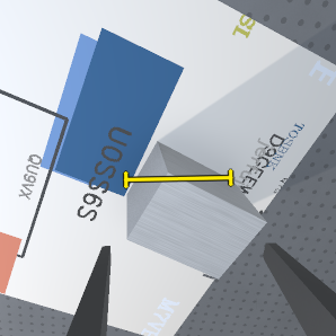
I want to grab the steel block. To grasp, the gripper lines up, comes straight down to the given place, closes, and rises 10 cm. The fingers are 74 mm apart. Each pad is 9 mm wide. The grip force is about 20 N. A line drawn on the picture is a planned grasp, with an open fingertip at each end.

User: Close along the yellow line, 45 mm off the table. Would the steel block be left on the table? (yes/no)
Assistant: yes
